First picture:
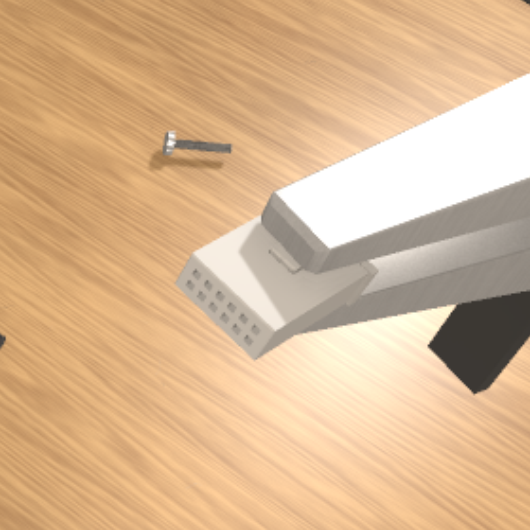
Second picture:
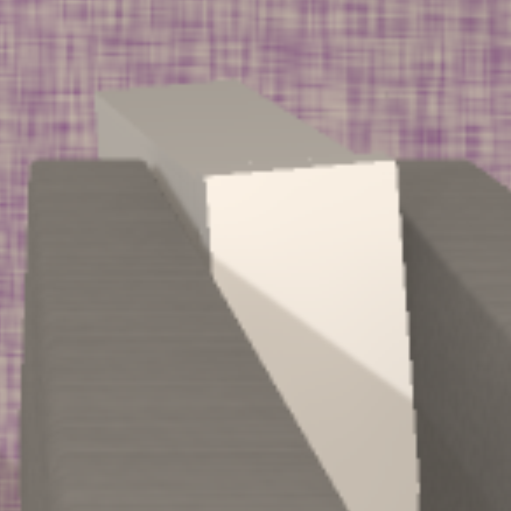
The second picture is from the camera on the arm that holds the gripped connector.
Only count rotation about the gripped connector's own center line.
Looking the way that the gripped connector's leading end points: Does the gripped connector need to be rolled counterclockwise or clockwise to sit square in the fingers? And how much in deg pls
5 deg clockwise
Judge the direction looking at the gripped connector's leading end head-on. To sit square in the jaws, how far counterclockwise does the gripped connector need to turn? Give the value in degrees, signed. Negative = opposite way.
+5
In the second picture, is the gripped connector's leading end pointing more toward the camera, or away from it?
away
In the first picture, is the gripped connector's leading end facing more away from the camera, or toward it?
toward
